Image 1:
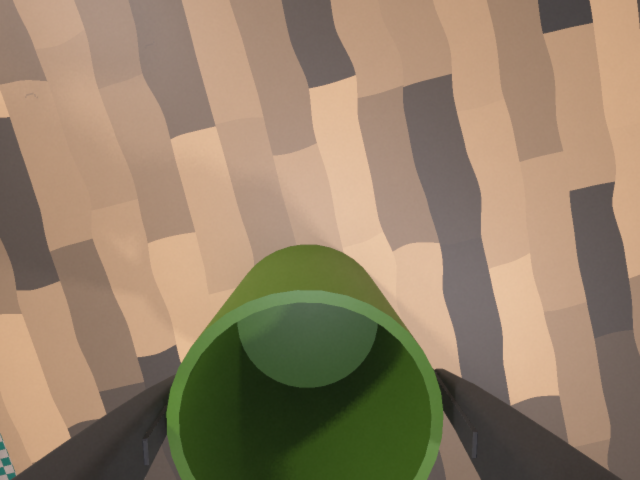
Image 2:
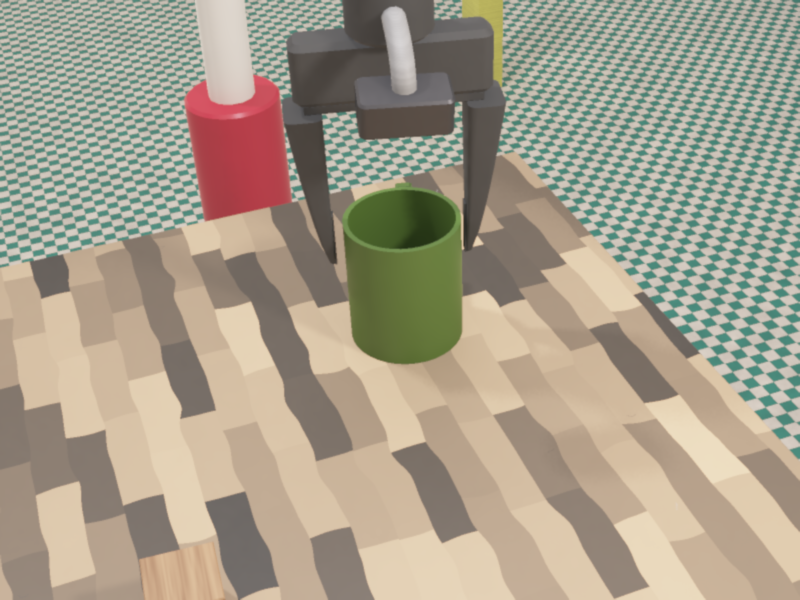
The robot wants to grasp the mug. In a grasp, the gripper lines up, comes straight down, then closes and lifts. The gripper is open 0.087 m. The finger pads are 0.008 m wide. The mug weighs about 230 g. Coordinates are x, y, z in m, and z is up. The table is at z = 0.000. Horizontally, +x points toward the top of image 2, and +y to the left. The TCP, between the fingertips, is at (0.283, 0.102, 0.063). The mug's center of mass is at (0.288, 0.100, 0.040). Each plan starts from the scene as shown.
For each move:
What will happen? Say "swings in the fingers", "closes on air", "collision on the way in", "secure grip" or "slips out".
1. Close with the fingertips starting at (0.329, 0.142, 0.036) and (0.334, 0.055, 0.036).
secure grip
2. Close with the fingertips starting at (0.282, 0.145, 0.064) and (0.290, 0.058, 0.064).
secure grip
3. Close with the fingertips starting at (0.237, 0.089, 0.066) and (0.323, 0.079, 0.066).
secure grip
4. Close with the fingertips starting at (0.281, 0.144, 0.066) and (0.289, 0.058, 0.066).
secure grip
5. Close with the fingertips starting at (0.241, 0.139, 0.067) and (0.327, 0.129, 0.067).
slips out
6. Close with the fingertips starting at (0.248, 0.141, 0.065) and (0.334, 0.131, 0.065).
slips out
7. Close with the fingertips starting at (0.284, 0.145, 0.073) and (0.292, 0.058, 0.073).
secure grip
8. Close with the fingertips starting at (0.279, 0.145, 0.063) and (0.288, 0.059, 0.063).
secure grip
